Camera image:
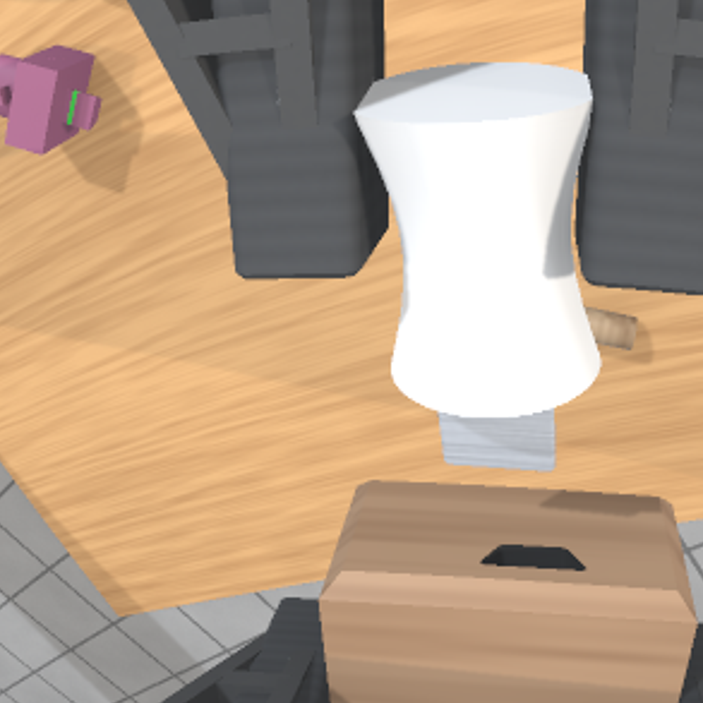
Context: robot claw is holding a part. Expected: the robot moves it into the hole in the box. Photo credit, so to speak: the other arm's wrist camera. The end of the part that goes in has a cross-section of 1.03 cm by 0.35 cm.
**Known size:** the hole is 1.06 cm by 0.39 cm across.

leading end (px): [501, 456]
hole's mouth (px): [533, 556]
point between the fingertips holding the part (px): [476, 252]
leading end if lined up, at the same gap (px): [541, 453]
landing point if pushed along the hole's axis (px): [497, 560]

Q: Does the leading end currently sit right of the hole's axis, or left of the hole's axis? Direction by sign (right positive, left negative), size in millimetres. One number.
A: -4

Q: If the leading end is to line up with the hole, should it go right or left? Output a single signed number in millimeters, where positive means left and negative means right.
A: -4

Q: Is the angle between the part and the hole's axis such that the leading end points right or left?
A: right

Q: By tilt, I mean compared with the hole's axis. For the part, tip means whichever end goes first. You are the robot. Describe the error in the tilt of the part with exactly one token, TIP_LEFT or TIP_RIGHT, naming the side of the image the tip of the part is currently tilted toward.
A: TIP_RIGHT

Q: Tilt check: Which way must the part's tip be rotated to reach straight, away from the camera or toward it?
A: The tip must be rotated 11.0° toward the camera.
